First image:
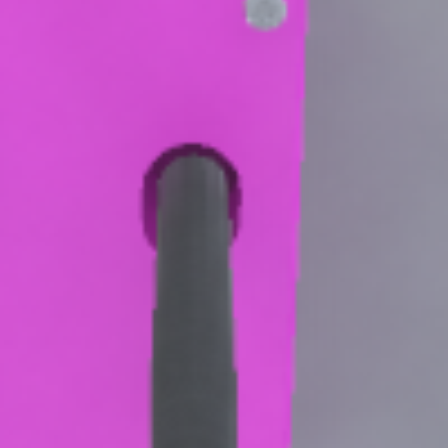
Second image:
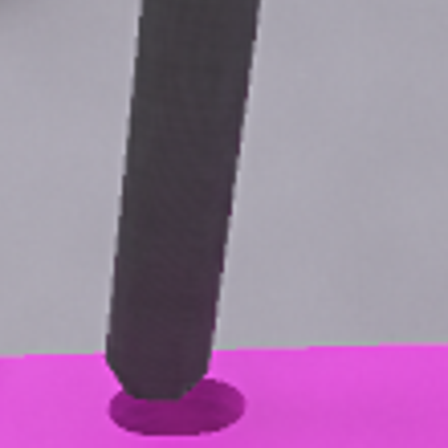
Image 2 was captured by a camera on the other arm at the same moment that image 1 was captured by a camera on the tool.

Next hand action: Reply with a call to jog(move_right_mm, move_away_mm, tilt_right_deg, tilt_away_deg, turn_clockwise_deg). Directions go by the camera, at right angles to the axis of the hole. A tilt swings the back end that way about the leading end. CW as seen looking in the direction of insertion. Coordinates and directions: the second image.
jog(2.7, -0.5, -9, -1, 1)
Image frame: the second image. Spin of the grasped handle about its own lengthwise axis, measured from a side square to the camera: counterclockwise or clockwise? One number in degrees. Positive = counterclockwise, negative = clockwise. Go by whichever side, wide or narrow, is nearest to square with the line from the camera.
+2.6
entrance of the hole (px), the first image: (191, 205)
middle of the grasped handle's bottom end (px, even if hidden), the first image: (193, 189)
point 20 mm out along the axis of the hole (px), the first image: (187, 243)
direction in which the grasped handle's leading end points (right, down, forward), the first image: [0.00, -0.55, 0.84]
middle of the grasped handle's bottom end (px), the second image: (153, 389)
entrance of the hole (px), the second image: (177, 406)
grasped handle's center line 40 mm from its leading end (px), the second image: (191, 77)
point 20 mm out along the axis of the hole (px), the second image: (169, 261)
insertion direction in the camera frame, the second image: [0.05, 0.84, 0.53]
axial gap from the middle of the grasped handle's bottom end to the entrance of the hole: 2.3 mm
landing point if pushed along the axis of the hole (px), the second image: (154, 405)
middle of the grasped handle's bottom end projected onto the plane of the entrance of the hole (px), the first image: (193, 185)
